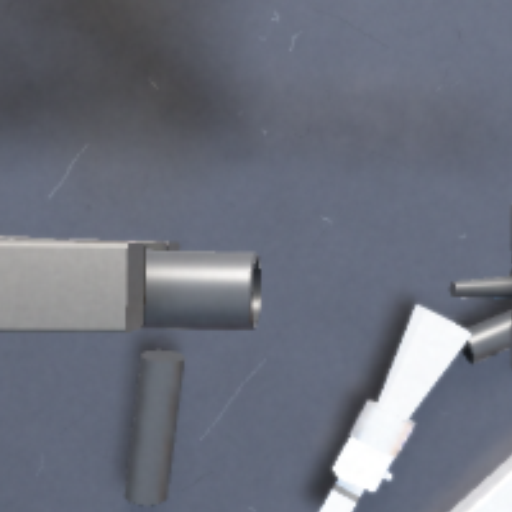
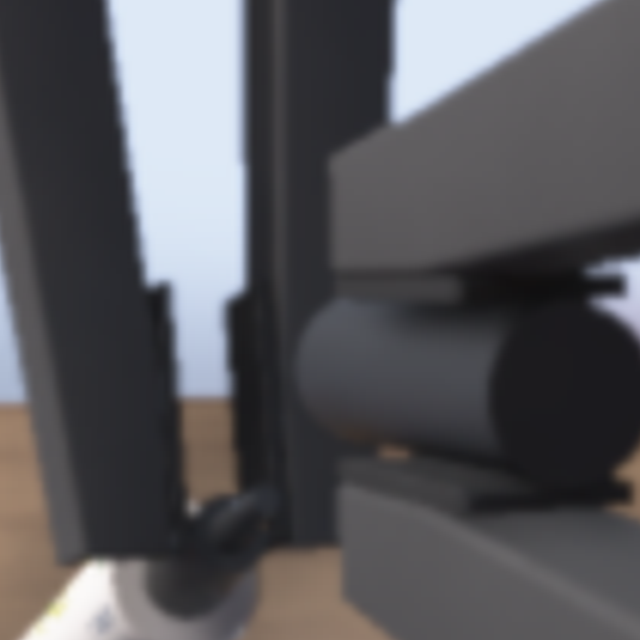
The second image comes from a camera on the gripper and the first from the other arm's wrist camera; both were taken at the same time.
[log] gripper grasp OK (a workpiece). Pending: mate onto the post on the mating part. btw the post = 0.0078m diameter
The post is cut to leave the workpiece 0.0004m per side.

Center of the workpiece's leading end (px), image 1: x=256, y=291
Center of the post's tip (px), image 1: x=452, y=289
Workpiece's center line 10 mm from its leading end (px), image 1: x=179, y=290
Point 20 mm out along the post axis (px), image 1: x=320, y=293
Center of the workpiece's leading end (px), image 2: x=365, y=367
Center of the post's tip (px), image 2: x=265, y=498
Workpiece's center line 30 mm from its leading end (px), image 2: x=522, y=387
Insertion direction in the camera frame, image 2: [-0.31, 0.34, 0.89]
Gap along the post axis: 0.029 m
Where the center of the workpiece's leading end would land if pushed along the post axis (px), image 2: x=255, y=480
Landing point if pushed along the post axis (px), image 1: x=457, y=285
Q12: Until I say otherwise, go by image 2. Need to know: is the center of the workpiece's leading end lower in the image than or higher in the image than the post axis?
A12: Higher
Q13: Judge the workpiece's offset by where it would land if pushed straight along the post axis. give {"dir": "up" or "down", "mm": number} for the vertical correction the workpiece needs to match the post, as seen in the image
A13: {"dir": "down", "mm": 2}
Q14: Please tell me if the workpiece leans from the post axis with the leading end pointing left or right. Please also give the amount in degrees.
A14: Left, 1.3°
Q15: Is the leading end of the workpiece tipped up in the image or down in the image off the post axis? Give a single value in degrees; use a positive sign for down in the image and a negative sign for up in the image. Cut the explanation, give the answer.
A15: -20.5
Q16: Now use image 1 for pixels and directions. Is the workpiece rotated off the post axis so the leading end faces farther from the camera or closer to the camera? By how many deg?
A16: Closer, 20.4°
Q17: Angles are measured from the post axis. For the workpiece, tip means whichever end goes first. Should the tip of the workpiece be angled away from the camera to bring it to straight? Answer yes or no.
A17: yes
